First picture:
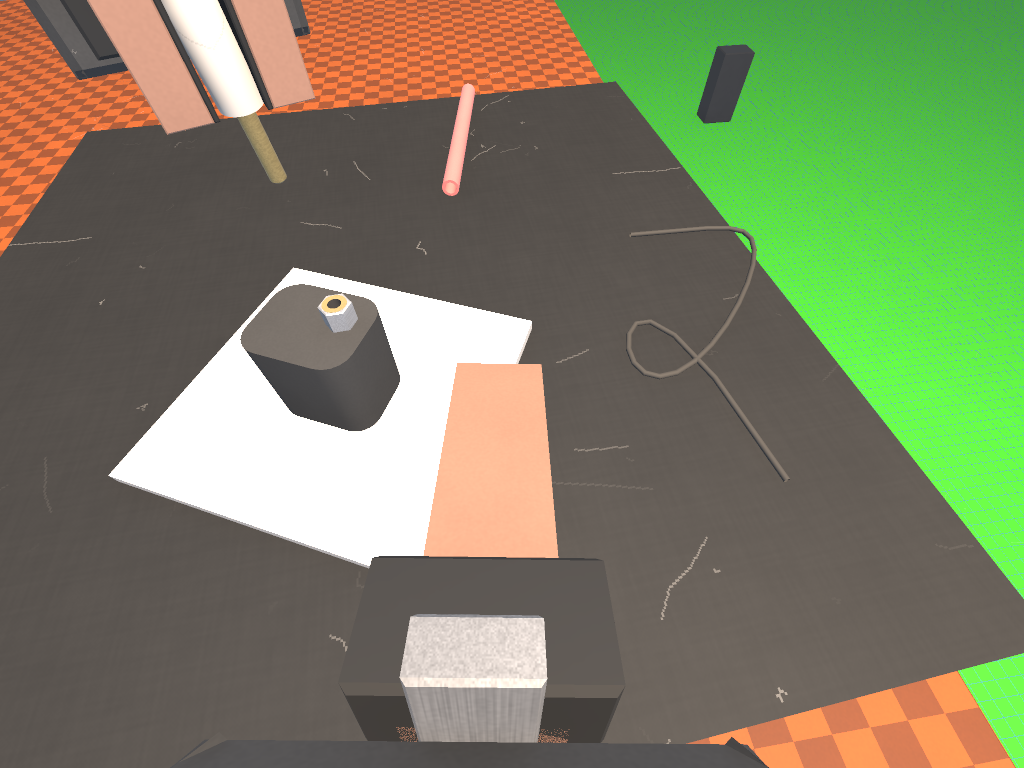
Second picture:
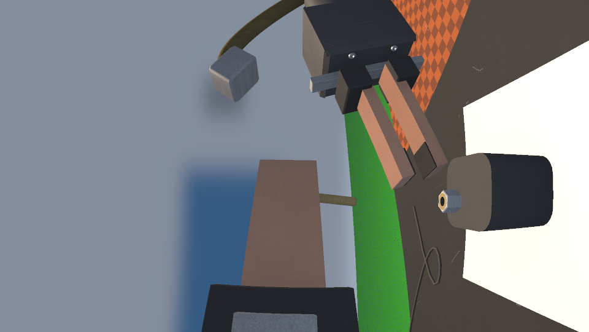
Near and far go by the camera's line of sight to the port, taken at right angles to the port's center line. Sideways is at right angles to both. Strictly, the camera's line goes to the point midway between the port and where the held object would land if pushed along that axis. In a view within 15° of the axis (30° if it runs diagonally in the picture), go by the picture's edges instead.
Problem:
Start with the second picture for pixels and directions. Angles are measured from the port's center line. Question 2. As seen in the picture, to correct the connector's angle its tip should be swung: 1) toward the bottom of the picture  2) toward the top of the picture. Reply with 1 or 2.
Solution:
2
